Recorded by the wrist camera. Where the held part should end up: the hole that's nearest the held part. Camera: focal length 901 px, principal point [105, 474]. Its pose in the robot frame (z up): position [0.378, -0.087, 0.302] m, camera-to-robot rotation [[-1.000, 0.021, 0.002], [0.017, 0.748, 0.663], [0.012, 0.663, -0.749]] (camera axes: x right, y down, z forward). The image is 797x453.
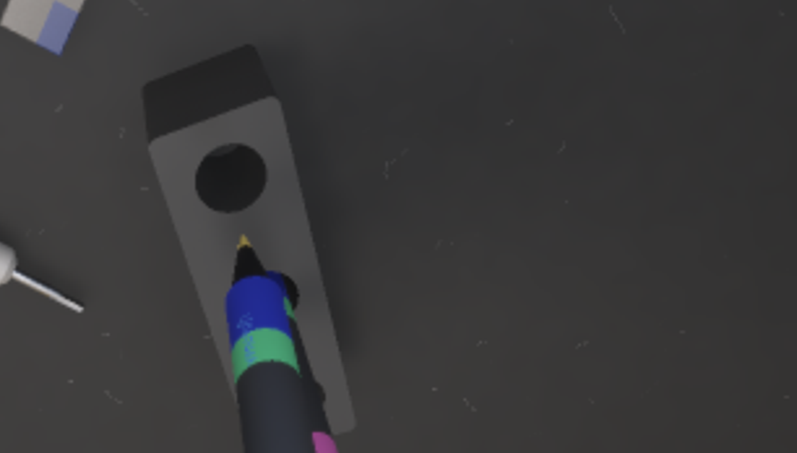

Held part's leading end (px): [242, 237]
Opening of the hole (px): [230, 179]
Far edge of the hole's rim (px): [239, 210]
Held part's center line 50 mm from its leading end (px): [262, 350]
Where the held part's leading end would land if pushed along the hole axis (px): [227, 182]
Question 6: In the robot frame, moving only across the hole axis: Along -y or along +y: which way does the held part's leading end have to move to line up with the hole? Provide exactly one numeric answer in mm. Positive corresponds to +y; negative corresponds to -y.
-1
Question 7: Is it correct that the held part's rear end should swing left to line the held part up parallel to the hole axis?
No
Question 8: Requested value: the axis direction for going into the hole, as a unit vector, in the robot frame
[0.00, 0.00, -1.00]
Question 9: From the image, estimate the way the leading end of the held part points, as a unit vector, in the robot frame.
[-0.03, -0.06, -1.00]
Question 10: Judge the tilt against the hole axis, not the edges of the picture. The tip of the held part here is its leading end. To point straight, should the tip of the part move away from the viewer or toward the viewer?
away
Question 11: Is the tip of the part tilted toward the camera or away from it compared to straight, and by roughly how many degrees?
Toward the camera, 2.5°
